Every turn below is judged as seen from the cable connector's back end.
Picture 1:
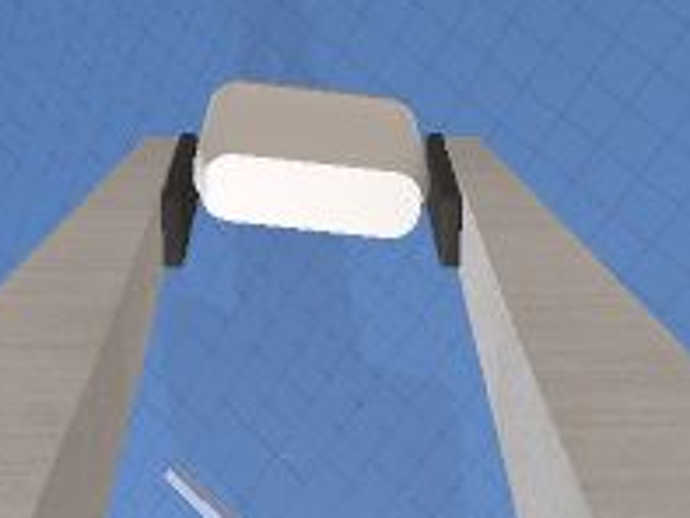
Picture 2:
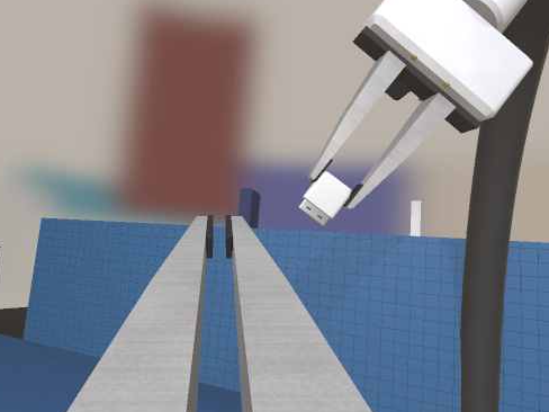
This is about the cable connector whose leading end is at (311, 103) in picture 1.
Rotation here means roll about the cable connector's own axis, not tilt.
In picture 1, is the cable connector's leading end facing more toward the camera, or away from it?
away
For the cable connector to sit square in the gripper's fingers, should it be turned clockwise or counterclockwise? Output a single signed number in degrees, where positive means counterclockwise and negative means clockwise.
7
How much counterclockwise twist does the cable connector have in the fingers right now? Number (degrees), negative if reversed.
-7
